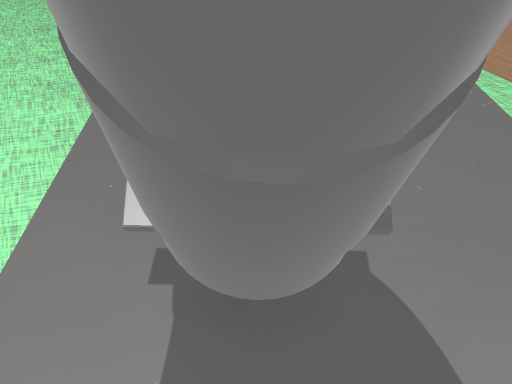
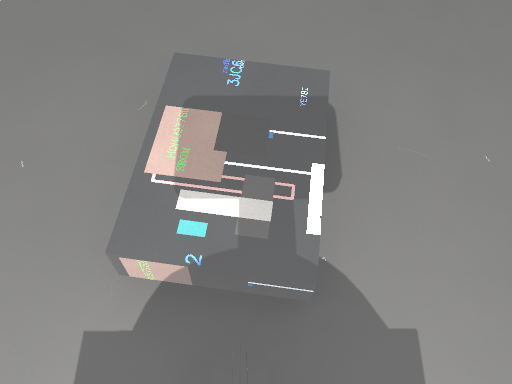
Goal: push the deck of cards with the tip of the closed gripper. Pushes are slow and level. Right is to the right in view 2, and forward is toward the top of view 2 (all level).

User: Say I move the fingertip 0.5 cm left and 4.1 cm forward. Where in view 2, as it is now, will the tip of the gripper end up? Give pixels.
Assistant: [226, 222]

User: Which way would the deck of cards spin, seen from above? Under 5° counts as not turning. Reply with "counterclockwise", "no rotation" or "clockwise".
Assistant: no rotation

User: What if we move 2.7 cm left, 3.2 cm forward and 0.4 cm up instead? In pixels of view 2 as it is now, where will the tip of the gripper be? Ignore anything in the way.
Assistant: [144, 243]

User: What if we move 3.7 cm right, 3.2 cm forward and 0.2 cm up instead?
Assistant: [370, 247]
